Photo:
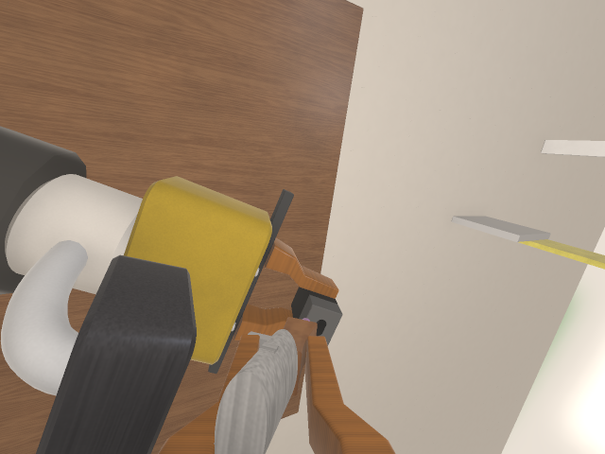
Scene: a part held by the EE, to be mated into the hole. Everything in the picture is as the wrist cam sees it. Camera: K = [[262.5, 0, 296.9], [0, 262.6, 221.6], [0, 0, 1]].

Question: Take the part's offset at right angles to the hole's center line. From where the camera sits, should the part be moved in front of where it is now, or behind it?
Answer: behind
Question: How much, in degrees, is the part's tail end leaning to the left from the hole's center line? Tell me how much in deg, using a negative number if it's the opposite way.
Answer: 15
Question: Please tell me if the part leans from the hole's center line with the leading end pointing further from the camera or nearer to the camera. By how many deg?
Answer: 20 degrees further
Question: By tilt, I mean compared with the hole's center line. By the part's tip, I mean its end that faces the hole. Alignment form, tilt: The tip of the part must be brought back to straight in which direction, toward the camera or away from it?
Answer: The tip must be brought back 20° toward the camera.
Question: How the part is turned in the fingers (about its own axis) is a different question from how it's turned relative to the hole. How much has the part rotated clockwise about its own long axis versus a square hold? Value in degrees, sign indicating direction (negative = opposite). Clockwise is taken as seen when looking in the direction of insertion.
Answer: 5
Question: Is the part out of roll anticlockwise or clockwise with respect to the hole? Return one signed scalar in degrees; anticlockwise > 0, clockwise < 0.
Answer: 16
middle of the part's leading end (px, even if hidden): (305, 327)
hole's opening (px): (319, 327)
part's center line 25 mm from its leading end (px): (291, 350)
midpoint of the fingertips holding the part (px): (282, 354)
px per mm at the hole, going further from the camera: 1.6
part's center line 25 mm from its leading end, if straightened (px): (314, 369)
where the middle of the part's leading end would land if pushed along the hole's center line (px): (299, 300)
